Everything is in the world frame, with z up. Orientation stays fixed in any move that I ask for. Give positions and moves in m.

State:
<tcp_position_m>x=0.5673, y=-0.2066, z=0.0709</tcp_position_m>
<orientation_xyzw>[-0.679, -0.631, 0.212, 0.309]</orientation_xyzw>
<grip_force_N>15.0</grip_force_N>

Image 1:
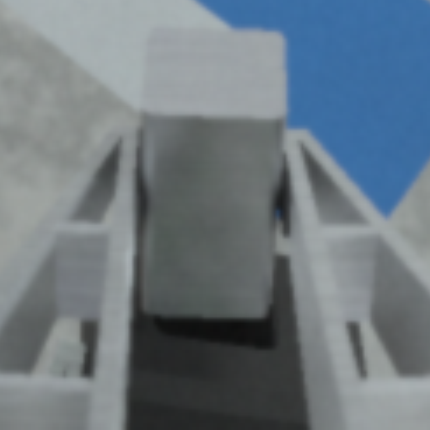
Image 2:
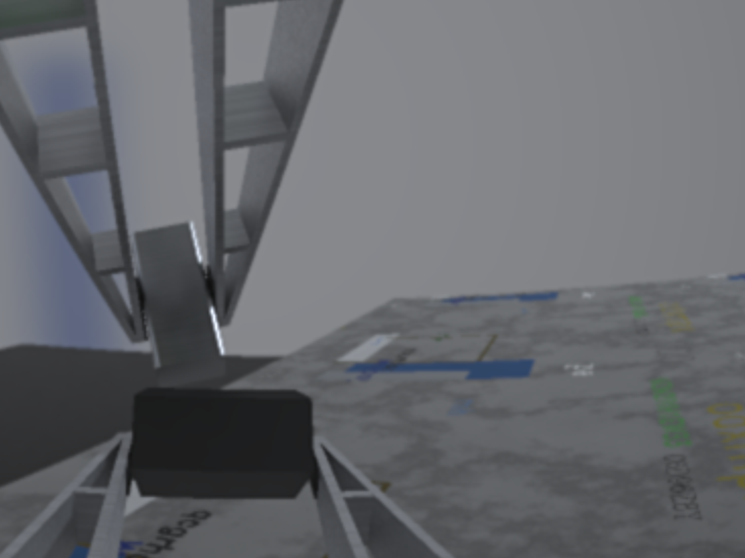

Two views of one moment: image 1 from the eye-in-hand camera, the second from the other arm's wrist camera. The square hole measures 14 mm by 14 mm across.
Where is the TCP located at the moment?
x=0.5673, y=-0.2066, z=0.0709
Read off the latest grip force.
15.0 N
